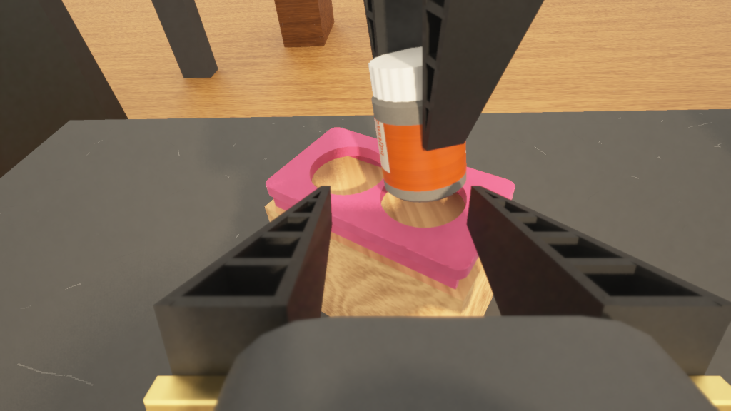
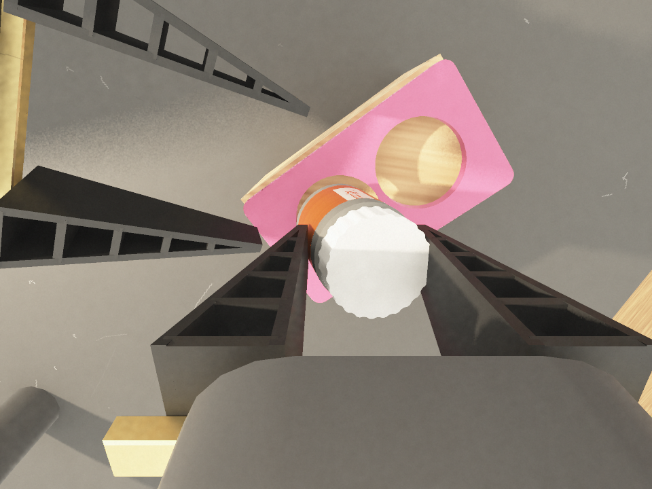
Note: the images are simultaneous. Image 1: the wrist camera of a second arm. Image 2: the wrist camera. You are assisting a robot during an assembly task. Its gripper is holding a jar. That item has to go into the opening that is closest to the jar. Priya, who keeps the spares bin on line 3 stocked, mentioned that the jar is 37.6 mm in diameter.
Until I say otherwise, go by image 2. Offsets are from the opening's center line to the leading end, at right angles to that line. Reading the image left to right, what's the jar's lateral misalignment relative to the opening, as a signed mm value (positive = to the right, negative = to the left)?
-1.7 mm
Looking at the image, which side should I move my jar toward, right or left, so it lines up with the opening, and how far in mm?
Right, 1.7 mm
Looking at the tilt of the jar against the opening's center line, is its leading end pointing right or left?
Left
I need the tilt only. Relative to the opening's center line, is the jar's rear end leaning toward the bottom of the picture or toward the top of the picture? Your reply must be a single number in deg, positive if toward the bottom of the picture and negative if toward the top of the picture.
0
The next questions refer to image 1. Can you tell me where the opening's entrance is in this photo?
(422, 196)
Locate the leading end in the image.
(425, 183)
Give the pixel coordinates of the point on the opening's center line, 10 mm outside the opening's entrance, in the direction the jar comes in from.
(423, 180)
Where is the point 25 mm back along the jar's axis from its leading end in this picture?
(420, 132)
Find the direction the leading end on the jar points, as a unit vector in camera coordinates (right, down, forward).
[0.16, 0.84, 0.52]
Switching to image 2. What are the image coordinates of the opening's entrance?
(339, 219)
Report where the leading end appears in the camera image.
(336, 224)
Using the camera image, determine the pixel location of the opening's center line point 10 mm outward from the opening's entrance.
(340, 224)
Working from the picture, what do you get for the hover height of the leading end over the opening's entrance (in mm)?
9.7
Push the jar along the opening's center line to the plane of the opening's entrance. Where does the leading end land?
(336, 219)
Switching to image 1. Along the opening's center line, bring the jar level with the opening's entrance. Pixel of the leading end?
(424, 198)
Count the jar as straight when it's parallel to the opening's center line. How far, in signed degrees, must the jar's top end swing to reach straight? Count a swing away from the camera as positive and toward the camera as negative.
-11°
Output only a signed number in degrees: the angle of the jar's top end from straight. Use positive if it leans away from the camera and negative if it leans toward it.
11
